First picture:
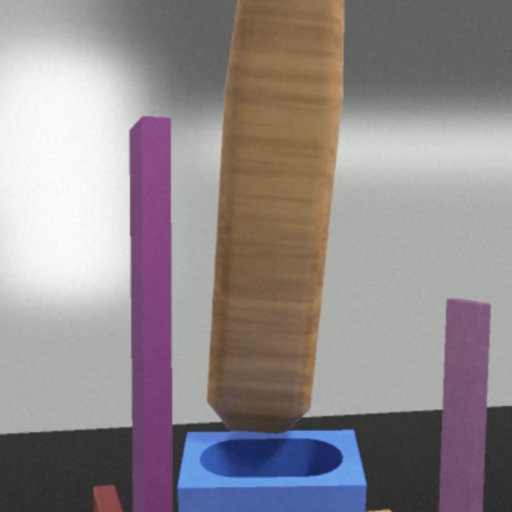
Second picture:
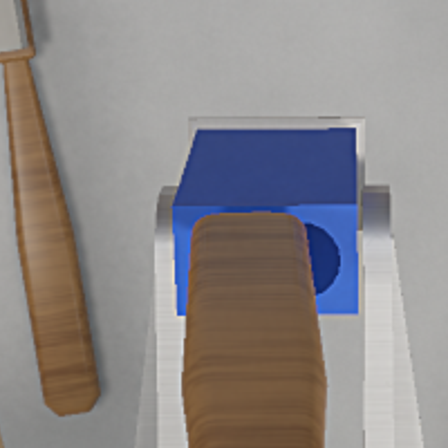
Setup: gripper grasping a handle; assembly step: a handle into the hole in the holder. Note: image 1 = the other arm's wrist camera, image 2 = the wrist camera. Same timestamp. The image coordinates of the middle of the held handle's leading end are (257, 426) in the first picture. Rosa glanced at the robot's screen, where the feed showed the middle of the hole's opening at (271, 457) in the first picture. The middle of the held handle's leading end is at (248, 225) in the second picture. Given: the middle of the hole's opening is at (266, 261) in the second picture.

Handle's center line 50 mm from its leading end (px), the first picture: (284, 92)
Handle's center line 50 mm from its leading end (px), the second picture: (254, 389)
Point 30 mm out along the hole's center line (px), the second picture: (253, 355)
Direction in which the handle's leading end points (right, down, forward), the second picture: [-0.08, -0.27, 0.96]
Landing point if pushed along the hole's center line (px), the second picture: (249, 220)
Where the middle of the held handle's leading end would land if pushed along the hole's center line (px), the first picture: (257, 437)
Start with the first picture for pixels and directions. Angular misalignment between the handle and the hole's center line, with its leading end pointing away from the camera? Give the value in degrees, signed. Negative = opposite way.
0
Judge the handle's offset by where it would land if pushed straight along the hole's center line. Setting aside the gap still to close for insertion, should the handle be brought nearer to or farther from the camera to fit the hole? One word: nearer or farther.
nearer
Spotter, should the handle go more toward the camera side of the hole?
Yes
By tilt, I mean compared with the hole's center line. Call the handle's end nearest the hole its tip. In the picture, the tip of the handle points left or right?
left
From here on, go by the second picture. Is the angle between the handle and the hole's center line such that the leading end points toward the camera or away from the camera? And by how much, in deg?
Away, 1 degree
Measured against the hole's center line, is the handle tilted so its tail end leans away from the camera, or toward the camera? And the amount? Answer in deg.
Toward, 1 degree
